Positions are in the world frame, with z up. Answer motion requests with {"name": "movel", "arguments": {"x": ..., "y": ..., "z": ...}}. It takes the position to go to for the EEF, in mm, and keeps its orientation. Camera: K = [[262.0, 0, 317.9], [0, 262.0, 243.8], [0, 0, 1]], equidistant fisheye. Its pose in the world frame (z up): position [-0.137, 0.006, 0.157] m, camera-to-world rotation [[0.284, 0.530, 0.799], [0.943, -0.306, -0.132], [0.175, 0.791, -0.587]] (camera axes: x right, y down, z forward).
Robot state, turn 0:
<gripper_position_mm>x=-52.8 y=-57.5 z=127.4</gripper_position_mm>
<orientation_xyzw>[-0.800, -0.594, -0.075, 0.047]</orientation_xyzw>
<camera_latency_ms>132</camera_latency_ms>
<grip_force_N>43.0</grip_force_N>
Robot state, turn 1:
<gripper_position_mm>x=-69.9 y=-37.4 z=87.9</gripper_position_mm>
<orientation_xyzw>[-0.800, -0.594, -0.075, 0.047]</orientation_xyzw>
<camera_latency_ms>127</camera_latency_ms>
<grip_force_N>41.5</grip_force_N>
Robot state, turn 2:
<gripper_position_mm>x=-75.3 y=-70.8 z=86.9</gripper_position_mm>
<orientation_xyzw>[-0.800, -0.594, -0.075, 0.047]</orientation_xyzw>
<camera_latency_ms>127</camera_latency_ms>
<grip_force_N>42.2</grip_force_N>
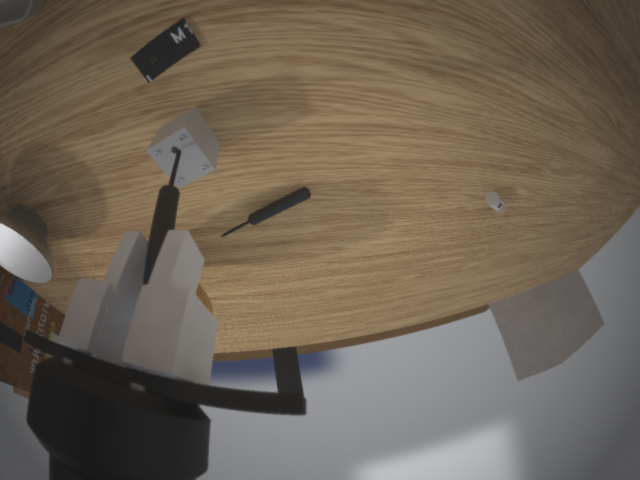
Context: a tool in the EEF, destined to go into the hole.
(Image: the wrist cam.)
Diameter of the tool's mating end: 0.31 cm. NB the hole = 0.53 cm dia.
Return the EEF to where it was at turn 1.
{"name": "movel", "arguments": {"x": -69.9, "y": -37.4, "z": 87.9}}
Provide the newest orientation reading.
[-0.800, -0.594, -0.075, 0.047]
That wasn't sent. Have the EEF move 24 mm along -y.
{"name": "movel", "arguments": {"x": -75.3, "y": -94.8, "z": 86.9}}
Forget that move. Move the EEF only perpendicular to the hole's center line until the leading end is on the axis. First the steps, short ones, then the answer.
Now at x=-75.3 y=-70.8 z=86.9
Move by x=-1.2 y=-3.9 z=0.0
x: -75.3 - 1.2 = -76.5
y: -70.8 - 3.9 = -74.7
z: 86.9 + 0.0 = 86.9
Answer: {"name": "movel", "arguments": {"x": -76.5, "y": -74.7, "z": 86.9}}
